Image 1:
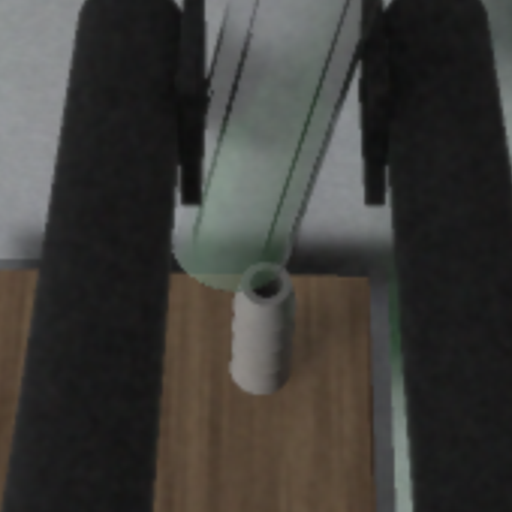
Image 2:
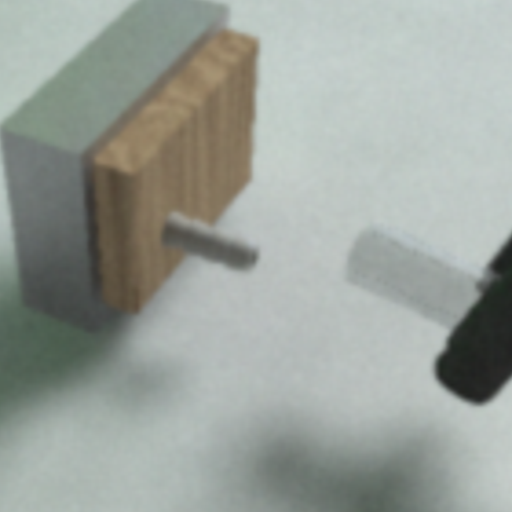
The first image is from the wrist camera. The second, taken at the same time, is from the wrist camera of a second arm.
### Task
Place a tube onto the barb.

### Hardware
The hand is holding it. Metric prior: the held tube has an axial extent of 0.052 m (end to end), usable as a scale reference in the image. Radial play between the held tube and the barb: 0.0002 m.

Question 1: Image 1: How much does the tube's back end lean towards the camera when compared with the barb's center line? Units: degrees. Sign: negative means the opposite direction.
0

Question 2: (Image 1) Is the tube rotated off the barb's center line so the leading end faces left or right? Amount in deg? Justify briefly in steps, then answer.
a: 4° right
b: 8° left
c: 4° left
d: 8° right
Leading end at (229, 239)
30 mm back along its center line: (294, 29)
If it were straight, that would be at (237, 25)
The difference has a component of 57.0 px right
At about 13.36 px/mm, that's 57.0 / 13.36 = 4.3 mm
Its back end leans asin(4.3 / 30) = 8° that way, so its leading end points left
=> b

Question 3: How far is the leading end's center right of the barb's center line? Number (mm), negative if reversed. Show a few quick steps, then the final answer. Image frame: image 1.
Leading end at (229, 239), barb at (266, 283)
Gap along the axis ≈ 17.7 mm
Pushed straight on, it lands at (226, 339)
Its miss has a component of 37.1 px left
Scale that way ≈ 10.51 px/mm
Offset = 37.1 / 10.51 = 3.5 mm
=> -3.5

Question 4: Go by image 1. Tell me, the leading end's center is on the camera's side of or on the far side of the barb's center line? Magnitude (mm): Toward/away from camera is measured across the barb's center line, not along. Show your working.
Image 1: leading end at (229, 239), barb at (266, 283)
Image 2: leading end at (362, 251), barb at (253, 259)
Let g be the gap along the axis, d the offset away from image 1's camera, and s the offset to the right in image 1
s ≈ -3.5 mm
In image 1 it looks 3.6 mm out along the axis: 0.51 g + 0.86 d + 0.02 s = 3.6
In image 2 it looks 16.2 mm out along the axis: 0.95 g + 0.21 d - 0.24 s = 16.2
Solving: g = 17.5 mm, d = -6.1 mm
=> Camera's side, 6.1 mm
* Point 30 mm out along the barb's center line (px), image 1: (278, 99)
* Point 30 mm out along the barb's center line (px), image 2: (417, 317)
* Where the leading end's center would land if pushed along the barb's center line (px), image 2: (265, 218)
